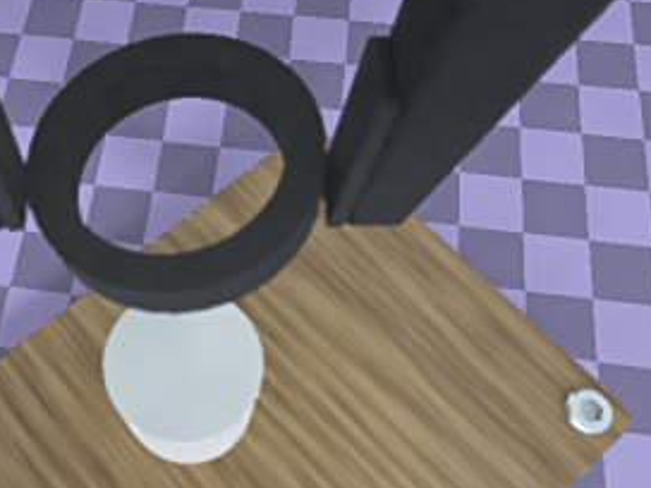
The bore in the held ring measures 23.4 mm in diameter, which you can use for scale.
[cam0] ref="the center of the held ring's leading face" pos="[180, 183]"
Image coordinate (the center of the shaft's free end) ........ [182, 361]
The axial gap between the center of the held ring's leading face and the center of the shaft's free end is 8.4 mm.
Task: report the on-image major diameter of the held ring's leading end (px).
282 px
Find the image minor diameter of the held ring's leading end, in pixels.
239 px
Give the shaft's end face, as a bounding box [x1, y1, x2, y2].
[103, 287, 263, 442]
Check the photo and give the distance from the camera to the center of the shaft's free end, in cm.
7.3 cm
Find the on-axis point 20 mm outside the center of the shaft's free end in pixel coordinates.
[173, 300]
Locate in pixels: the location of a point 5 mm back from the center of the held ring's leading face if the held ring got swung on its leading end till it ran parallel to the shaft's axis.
[177, 158]
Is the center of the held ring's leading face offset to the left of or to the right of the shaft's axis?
right
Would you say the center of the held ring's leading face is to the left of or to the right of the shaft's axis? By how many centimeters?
right, 0.19 cm
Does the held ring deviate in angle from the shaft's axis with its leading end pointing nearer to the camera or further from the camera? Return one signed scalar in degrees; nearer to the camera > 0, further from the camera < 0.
2.0
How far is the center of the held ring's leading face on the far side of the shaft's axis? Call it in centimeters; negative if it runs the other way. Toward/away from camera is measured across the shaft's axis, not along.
1.83
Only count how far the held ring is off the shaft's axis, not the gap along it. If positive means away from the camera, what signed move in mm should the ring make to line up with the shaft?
-18.3 mm
